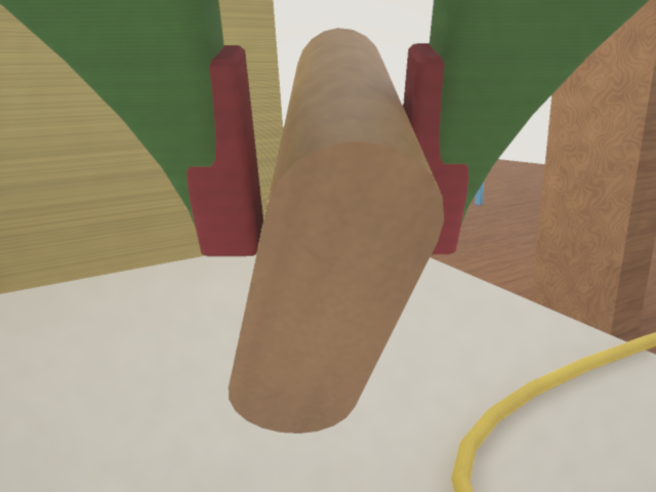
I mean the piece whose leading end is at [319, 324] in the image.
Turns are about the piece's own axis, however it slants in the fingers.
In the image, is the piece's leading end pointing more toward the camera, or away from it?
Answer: Toward
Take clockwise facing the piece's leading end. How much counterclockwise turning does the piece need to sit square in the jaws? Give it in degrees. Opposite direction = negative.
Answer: 15
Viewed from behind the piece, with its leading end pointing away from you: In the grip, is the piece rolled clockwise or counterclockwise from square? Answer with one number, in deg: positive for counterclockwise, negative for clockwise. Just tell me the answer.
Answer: 15
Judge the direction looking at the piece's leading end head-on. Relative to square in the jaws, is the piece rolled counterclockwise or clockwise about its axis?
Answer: Clockwise
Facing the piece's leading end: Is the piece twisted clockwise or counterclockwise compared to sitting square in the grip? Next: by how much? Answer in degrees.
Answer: Clockwise, 15°
